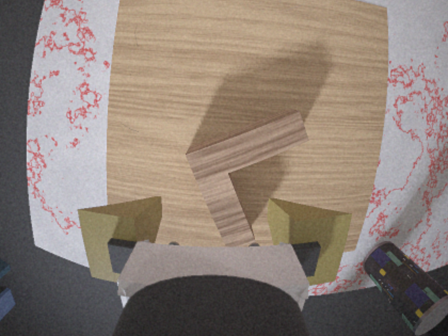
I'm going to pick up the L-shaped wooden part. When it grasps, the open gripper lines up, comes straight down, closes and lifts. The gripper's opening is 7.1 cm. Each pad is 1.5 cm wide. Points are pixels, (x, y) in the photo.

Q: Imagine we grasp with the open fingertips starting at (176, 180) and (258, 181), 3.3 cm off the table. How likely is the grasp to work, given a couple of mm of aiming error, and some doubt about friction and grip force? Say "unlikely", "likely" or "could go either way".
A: could go either way
